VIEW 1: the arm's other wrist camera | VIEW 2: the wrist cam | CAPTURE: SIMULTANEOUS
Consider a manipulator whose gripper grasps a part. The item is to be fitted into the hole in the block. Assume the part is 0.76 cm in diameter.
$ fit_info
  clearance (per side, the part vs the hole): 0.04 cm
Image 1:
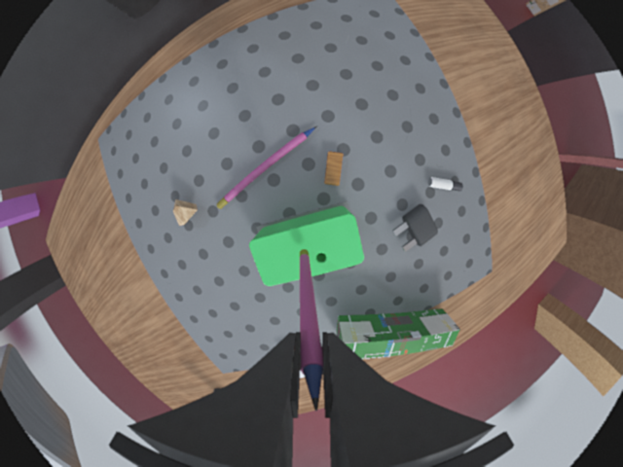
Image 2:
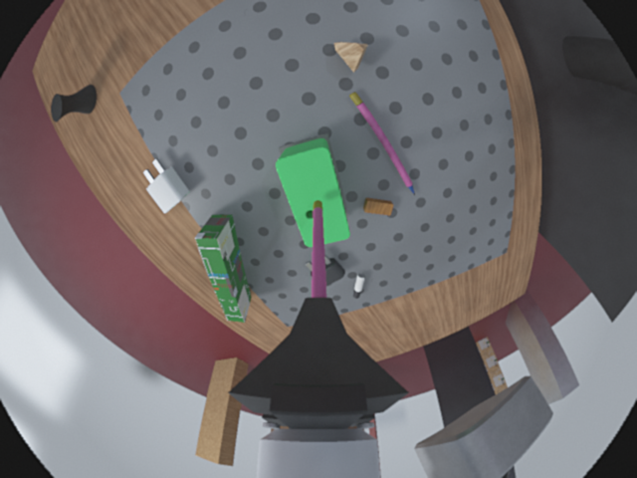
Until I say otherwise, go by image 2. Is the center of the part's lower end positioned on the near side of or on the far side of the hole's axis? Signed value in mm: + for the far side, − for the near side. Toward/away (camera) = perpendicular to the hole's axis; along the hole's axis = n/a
-14.2
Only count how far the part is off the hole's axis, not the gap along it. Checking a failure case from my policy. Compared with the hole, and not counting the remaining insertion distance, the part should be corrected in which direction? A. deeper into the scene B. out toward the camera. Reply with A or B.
A
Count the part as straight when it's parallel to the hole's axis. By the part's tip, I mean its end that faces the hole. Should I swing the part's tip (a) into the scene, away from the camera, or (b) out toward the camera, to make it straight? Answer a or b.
a
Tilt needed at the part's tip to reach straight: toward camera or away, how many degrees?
Away, 3.2°
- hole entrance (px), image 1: x=321, y=257
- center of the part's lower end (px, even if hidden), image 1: x=303, y=253
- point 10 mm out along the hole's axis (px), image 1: x=321, y=262
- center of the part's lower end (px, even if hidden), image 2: x=317, y=203
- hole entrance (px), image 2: x=310, y=214
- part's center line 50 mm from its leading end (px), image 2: x=318, y=242
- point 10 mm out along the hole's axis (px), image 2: x=310, y=220
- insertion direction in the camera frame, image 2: [0.00, -0.58, 0.82]
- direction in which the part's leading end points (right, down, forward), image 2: [-0.01, -0.62, 0.78]
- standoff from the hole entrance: 6.1 mm
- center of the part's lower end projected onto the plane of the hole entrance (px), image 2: x=317, y=200
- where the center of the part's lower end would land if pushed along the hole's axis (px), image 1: x=304, y=250
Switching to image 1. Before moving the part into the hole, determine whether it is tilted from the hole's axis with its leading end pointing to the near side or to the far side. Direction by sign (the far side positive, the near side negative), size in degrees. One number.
+0.4
